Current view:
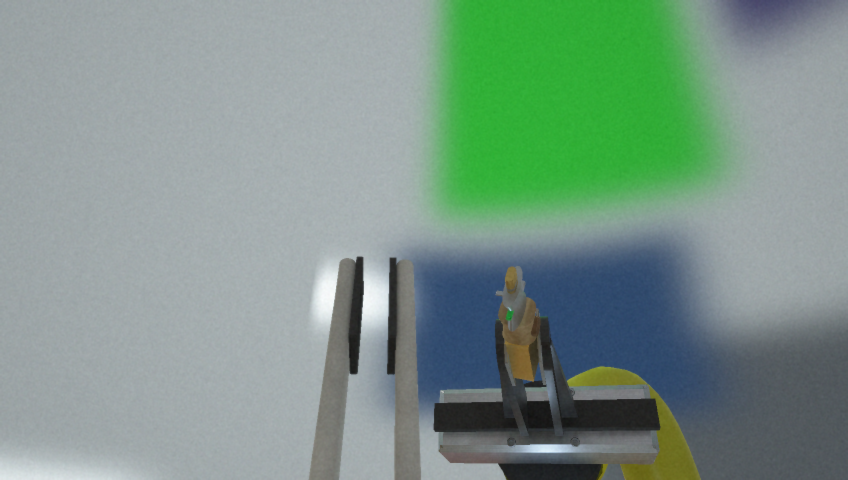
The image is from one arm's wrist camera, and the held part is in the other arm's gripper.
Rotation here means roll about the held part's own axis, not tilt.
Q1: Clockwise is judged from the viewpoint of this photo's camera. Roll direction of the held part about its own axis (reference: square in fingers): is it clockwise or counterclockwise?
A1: clockwise
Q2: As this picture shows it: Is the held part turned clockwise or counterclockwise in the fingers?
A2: clockwise
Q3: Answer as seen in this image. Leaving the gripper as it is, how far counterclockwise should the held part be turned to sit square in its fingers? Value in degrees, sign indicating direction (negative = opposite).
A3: 14
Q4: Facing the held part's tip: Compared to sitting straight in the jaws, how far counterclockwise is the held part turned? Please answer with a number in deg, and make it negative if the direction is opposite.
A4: -14
